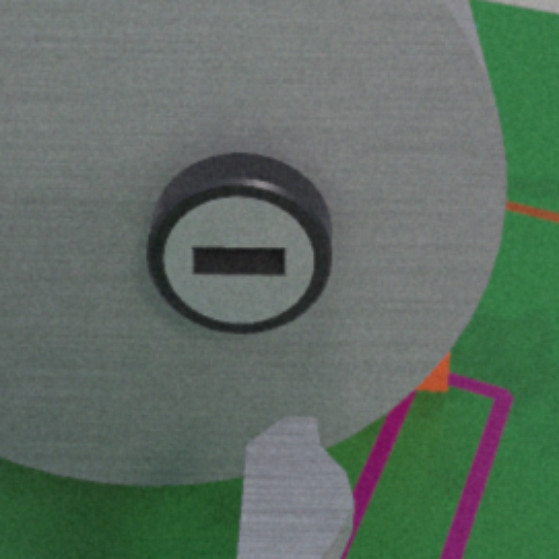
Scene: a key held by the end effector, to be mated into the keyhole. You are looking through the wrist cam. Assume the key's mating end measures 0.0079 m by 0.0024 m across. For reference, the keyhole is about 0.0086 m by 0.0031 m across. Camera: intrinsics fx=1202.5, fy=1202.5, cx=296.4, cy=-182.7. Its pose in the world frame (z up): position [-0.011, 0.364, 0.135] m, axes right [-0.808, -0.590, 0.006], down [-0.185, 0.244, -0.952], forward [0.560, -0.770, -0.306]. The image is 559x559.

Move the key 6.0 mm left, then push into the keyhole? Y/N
No. Tilt the key's rear end 6° farther from the camera, pivoting on its tip. Then make that move, and push it straight in.
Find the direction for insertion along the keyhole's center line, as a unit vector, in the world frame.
[0.58, -0.82, 0.00]
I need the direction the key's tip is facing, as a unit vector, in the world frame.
[0.57, -0.82, -0.10]
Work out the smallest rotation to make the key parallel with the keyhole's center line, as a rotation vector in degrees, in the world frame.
[-5, -3, 0]
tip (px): x=300, y=430
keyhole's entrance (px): x=239, y=261
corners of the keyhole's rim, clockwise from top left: x=192, y=246, x=285, y=247, x=285, y=275, x=192, y=274
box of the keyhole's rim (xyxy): [192, 246, 285, 275]
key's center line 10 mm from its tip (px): x=298, y=533
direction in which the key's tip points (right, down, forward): [0.02, -0.21, 0.98]
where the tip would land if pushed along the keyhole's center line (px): x=303, y=263
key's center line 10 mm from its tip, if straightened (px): x=298, y=545
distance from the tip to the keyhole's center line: 6.0 mm
